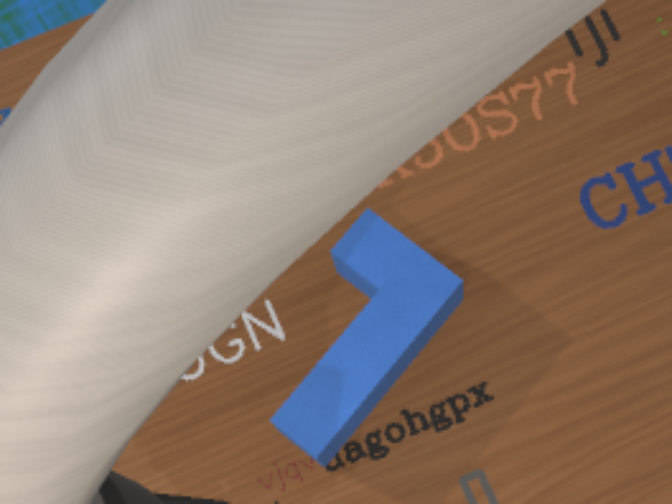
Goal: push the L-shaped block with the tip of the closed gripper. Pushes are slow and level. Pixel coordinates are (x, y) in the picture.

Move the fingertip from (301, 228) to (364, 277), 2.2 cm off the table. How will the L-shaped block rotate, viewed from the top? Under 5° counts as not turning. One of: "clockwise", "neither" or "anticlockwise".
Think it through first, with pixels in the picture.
In the picture, it goes mostly right.
The center of mass is at (371, 335).
The push's line passes above the center of mass.
Pushing right, above the center of mass, turns it clockwise.
Answer: clockwise
